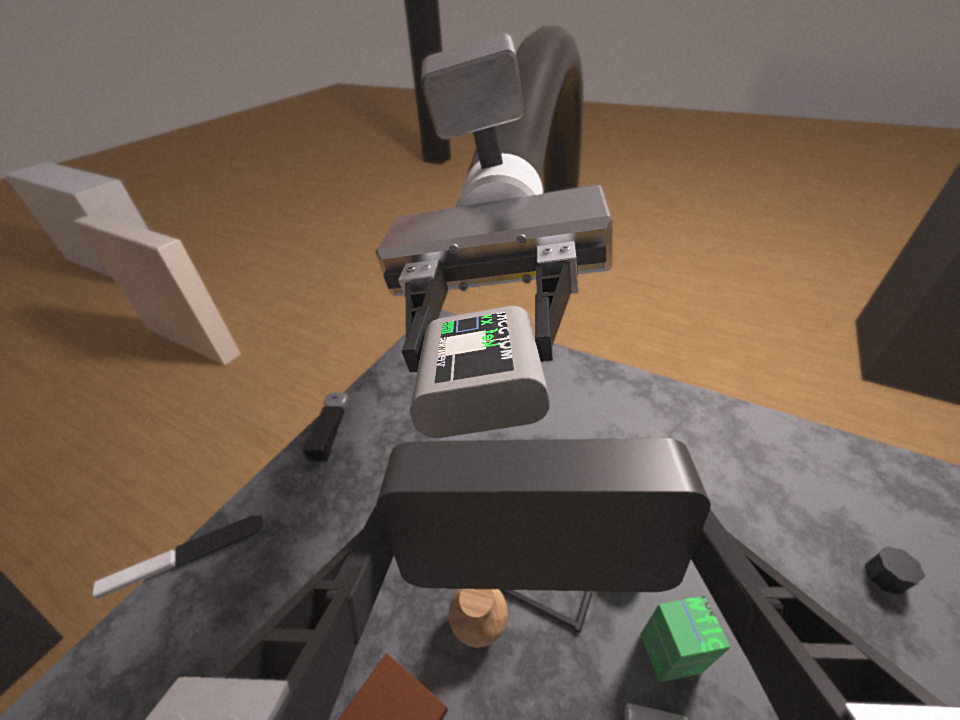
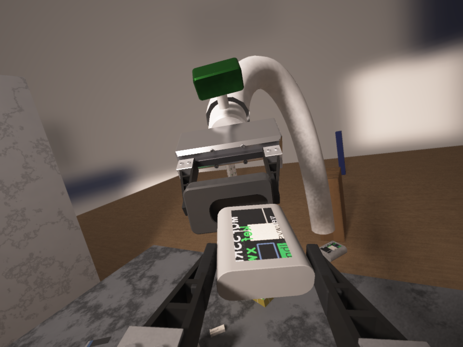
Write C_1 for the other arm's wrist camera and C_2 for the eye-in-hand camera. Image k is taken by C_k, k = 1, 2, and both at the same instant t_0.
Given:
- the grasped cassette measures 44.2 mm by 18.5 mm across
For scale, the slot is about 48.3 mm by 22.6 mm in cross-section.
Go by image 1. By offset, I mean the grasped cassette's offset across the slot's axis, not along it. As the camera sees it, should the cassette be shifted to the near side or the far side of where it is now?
the far side
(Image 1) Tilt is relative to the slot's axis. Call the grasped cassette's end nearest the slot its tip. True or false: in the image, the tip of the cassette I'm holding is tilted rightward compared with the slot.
True
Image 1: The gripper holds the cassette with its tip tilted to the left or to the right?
The tip is tilted to the right.
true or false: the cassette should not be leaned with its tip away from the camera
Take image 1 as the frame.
false
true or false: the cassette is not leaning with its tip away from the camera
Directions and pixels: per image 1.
true
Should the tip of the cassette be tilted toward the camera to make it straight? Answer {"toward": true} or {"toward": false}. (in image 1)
{"toward": false}
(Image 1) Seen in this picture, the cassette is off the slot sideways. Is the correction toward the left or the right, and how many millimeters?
Toward the right, 9.3 mm
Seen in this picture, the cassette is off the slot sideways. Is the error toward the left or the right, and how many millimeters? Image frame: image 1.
Toward the left, 9.3 mm
